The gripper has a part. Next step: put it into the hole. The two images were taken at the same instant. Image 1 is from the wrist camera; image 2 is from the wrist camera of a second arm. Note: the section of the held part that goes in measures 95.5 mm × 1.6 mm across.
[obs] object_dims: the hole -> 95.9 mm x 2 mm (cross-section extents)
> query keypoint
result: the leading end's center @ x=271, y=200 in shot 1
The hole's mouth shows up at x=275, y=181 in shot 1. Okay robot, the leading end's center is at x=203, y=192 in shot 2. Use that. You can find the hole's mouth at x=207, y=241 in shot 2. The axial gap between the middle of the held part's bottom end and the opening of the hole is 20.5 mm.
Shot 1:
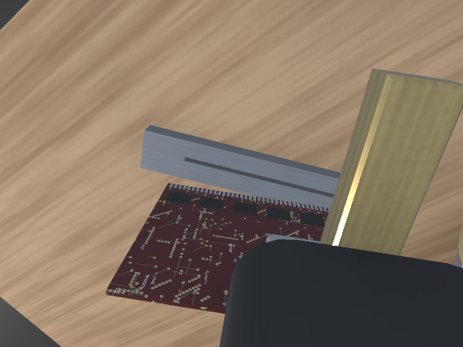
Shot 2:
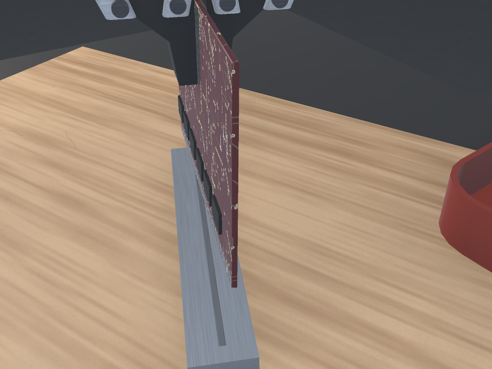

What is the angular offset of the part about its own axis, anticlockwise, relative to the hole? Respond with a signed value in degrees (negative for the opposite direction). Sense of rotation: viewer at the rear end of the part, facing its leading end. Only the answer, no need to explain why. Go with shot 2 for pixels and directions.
5.5
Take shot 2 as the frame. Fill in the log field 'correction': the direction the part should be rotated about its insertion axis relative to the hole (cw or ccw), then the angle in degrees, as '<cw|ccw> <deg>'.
cw 5.5
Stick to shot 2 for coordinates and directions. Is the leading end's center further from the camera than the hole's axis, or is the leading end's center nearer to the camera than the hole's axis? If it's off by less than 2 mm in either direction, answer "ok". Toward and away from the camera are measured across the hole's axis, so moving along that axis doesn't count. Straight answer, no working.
further
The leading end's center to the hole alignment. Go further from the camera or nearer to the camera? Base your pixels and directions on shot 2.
nearer
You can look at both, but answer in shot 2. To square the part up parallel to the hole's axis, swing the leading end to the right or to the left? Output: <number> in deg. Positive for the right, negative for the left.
2.1
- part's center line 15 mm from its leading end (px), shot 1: x=272, y=217
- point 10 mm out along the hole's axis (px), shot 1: x=276, y=191
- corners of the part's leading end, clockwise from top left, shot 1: x=173, y=183, x=370, y=214, x=368, y=217, x=173, y=186
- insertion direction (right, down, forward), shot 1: [0.09, -0.43, 0.90]
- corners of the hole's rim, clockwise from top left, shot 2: x=195, y=174, x=200, y=174, x=225, y=339, x=218, y=340
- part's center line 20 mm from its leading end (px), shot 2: x=202, y=144
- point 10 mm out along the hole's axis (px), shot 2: x=206, y=220
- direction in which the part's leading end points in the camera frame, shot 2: [-0.02, 0.82, 0.57]
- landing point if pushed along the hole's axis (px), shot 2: x=207, y=236
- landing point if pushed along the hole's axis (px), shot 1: x=270, y=180
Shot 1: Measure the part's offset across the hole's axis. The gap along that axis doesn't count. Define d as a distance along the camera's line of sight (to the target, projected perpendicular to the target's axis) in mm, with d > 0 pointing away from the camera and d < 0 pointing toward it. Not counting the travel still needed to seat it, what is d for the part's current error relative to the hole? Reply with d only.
-1.1
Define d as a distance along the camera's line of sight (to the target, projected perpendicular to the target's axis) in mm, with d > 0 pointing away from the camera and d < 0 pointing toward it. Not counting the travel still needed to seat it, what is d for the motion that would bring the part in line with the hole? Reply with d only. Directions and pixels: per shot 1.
1.1
